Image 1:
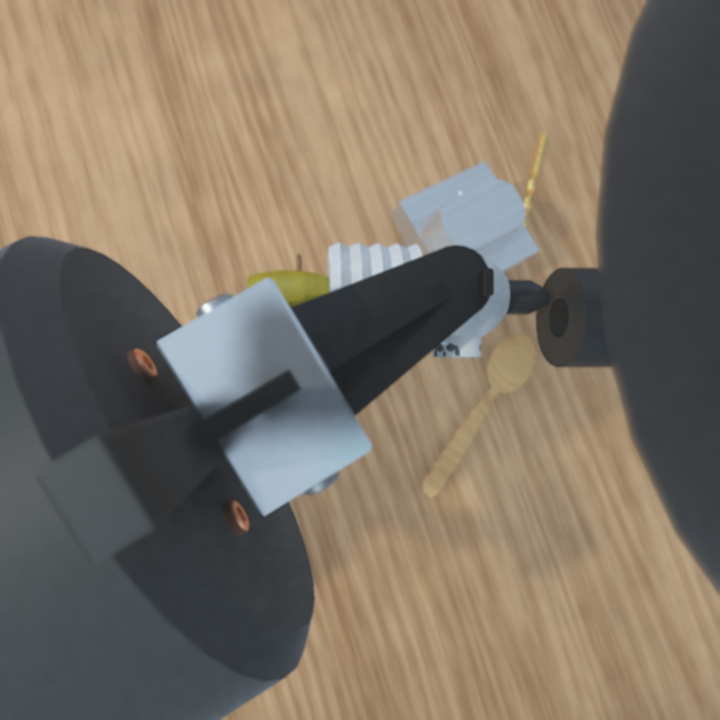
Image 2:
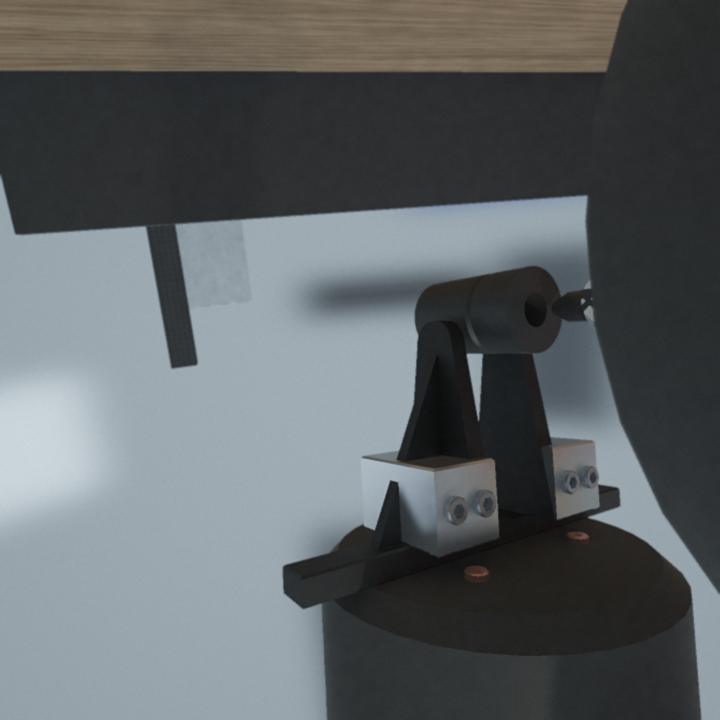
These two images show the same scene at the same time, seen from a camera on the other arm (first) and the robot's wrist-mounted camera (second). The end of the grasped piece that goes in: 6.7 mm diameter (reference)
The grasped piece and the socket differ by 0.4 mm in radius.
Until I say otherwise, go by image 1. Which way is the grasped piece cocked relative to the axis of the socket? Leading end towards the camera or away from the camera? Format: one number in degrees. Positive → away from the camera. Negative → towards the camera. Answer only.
0
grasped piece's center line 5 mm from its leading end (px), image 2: (577, 306)
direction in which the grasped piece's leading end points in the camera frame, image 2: [-0.53, -0.02, 0.85]
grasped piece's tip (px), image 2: (555, 308)
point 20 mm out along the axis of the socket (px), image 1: (455, 317)
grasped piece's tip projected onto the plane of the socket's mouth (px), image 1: (557, 297)
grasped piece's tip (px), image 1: (547, 297)
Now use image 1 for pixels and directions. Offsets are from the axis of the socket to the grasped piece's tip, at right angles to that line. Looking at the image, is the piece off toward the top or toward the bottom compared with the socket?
It's off toward the top of the image.
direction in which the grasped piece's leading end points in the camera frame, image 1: [1.00, 0.00, 0.07]
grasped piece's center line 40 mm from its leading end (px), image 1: (336, 295)
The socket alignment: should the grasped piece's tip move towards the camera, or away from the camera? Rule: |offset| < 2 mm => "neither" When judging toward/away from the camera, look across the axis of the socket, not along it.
neither
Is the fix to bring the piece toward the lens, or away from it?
Toward the lens, 0.7 mm.
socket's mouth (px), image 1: (558, 317)
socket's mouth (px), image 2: (535, 309)
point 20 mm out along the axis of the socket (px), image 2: (630, 300)
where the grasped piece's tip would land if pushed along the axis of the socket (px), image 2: (547, 309)
